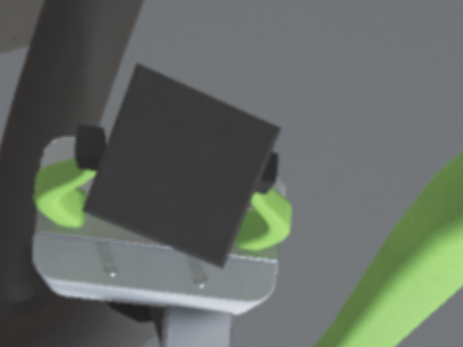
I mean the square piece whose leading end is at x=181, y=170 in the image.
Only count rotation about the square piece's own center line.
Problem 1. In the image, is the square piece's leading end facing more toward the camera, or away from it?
Toward
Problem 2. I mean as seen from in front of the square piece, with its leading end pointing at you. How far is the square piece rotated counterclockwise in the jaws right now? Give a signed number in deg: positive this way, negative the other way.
-15
